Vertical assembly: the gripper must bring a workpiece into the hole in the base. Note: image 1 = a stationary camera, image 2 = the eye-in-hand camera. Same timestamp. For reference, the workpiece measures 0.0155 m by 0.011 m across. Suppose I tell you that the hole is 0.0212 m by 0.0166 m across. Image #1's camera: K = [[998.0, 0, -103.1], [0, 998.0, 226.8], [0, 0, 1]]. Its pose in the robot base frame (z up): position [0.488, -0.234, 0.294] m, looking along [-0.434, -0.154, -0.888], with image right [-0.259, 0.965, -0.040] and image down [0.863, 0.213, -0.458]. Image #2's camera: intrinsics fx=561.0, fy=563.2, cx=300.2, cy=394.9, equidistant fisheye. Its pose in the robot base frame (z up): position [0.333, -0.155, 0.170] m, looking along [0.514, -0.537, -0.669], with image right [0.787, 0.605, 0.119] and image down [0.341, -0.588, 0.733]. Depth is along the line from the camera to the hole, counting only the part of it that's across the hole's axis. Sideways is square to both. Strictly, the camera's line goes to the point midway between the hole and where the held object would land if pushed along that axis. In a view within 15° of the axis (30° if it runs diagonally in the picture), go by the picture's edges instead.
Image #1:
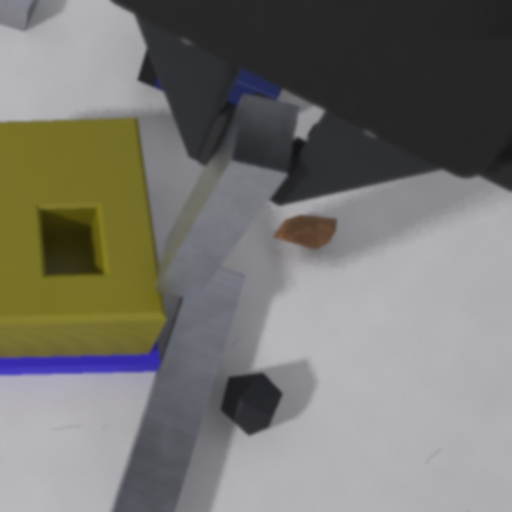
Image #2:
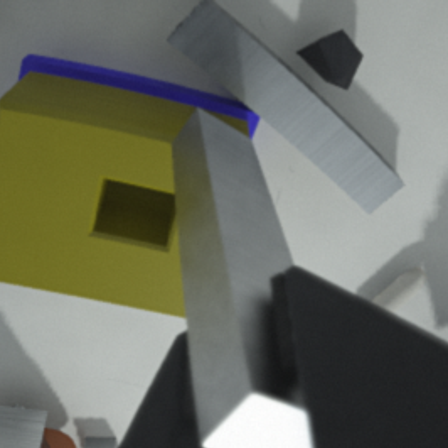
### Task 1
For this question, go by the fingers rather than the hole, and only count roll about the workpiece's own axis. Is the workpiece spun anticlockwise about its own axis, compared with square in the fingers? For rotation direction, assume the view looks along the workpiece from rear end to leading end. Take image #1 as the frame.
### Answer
yes

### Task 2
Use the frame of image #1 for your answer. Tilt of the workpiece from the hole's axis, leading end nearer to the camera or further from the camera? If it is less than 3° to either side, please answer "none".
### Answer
further

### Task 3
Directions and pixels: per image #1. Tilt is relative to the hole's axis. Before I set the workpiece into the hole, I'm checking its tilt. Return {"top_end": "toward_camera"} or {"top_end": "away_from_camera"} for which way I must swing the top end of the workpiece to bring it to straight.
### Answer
{"top_end": "away_from_camera"}

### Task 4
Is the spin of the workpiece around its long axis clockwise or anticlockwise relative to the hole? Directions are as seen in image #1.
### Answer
clockwise

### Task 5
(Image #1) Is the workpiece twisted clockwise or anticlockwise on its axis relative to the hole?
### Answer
clockwise
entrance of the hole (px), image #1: (72, 239)
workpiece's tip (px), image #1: (180, 269)
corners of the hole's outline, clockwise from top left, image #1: (40, 207), (97, 205), (105, 271), (46, 273)
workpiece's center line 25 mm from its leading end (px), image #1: (199, 238)
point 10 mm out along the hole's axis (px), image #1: (76, 222)
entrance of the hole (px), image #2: (135, 215)
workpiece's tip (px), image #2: (211, 140)
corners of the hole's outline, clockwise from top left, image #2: (102, 179), (181, 197), (166, 249), (91, 233)
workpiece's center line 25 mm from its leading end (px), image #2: (222, 192)
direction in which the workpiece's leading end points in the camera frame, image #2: [-0.21, -0.77, 0.61]
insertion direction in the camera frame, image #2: [-0.12, -0.73, 0.67]
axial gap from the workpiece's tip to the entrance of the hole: 5 mm
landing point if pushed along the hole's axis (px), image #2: (211, 133)
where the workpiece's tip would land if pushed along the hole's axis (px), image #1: (176, 277)

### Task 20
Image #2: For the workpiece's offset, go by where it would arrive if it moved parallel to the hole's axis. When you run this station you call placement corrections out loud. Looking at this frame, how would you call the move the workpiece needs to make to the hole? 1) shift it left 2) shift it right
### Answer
1
